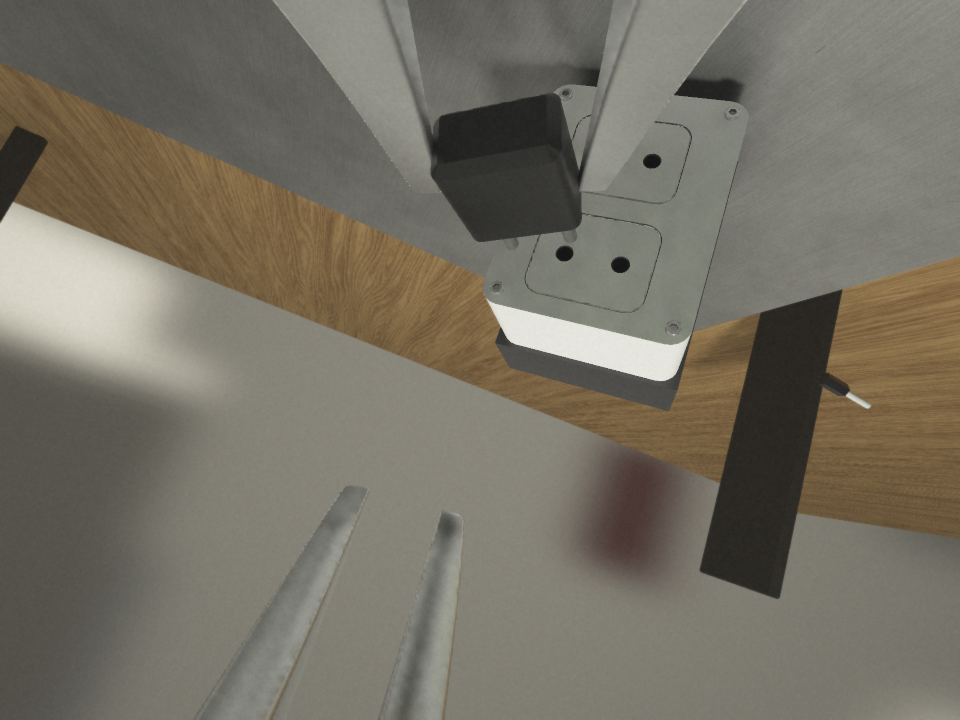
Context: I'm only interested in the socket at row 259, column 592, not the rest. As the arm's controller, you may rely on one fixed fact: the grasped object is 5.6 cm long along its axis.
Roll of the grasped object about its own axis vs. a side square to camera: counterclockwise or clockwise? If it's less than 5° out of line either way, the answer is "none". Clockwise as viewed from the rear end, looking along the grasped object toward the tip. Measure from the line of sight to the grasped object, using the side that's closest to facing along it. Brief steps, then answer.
Across its tip, its midline runs from (506,245) to (577,236)
Square to the camera, that would run from (508,257) to (574,225)
So it's rolled about 21° clockwise
Answer: clockwise
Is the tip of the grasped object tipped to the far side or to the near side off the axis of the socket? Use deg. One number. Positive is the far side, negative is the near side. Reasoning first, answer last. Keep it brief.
Tip at (541,241)
50 mm back along its center line: (497,145)
If it were straight, that would be at (516,137)
The difference has a component of 2.6 px to the near side
At about 3.41 px/mm, that's 2.6 / 3.41 = 0.8 mm
Its rear end leans asin(0.8 / 50) = 1° that way, so its tip points to the far side
Answer: 1
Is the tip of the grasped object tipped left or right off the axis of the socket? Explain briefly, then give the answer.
Tip at (541,241)
50 mm back along its center line: (497,145)
If it were straight, that would be at (516,137)
The difference has a component of 19.5 px left
At about 4.19 px/mm, that's 19.5 / 4.19 = 4.7 mm
Its rear end leans asin(4.7 / 50) = 5° that way, so its tip points right
Answer: right
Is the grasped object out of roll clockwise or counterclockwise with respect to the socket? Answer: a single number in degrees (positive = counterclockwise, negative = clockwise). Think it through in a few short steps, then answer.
Across its tip, its midline runs from (506,245) to (577,236)
Matched to the socket, that would run from (508,236) to (575,246)
So it's rolled about 17° counterclockwise
Answer: 17
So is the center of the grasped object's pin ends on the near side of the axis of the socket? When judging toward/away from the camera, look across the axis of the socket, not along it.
no
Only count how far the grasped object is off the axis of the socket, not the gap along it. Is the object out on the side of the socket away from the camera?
Yes
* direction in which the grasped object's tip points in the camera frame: [0.31, 0.27, 0.91]
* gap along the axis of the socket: 11.0 mm
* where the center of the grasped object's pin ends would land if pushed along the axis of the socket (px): (545,257)
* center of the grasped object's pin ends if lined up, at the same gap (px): (590,242)
